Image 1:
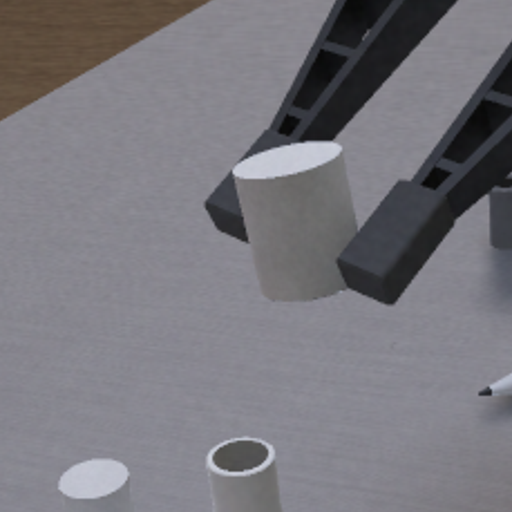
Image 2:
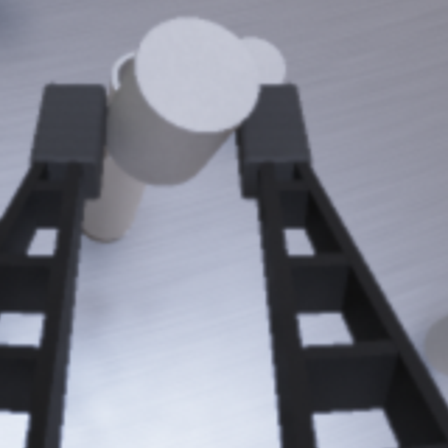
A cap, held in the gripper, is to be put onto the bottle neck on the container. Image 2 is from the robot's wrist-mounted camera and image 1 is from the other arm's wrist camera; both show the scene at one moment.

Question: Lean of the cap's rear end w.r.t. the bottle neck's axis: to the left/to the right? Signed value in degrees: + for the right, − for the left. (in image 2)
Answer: 7

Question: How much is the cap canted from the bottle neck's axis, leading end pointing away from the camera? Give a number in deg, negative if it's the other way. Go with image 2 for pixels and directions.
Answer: -3

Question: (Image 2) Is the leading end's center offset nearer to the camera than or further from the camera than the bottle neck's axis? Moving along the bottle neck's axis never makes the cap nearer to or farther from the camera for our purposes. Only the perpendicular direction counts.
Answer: nearer

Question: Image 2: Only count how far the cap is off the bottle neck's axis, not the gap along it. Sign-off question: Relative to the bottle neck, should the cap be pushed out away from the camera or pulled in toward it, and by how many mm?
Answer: Out away from the camera, 19.5 mm
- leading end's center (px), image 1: (313, 280)
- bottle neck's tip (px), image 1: (240, 455)
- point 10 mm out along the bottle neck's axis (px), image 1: (232, 398)
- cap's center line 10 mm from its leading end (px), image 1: (300, 220)
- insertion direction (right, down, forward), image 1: [0.12, 0.89, 0.45]
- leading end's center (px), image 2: (157, 134)
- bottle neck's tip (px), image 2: (141, 77)
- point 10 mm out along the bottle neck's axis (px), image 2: (148, 49)
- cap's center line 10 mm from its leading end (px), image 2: (177, 105)
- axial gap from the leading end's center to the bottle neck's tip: 20.8 mm
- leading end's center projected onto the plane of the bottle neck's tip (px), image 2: (140, 184)
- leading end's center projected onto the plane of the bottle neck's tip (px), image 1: (324, 397)
